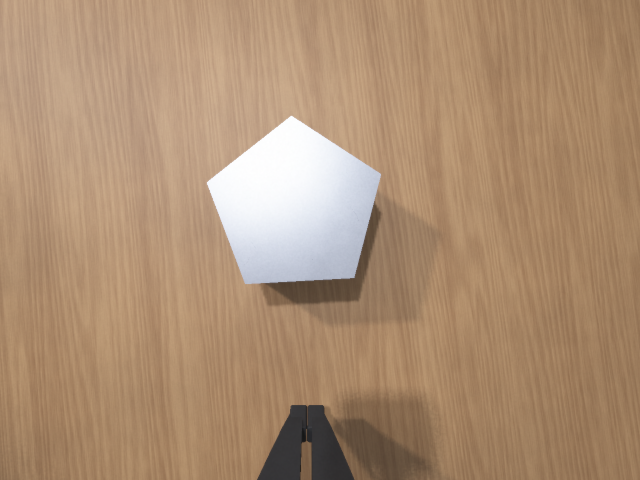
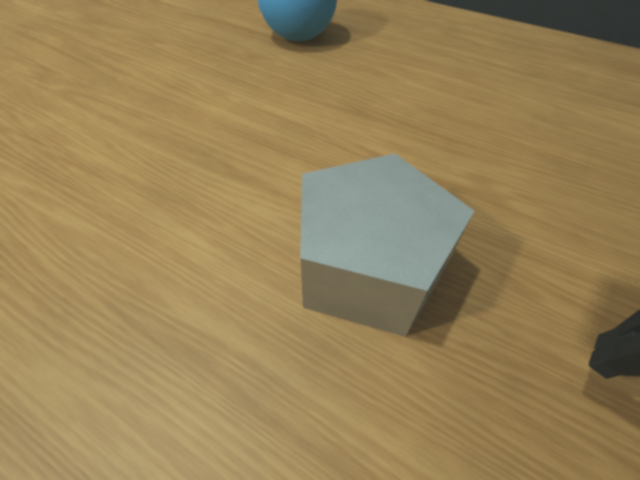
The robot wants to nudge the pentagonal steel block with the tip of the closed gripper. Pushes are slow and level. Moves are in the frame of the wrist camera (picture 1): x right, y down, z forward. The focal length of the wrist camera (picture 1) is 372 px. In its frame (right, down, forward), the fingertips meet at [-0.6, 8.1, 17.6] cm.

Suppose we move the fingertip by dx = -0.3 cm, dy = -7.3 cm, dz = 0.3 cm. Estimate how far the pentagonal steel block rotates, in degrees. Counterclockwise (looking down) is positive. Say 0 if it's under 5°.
0

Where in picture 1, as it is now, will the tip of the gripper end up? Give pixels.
[300, 256]

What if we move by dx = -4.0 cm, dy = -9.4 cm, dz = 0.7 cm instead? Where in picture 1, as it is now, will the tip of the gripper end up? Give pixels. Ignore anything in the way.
[227, 214]

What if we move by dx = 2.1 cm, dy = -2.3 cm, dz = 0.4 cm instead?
[351, 360]

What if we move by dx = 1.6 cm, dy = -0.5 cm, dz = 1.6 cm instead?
[339, 388]

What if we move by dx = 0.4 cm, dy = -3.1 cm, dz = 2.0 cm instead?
[316, 335]
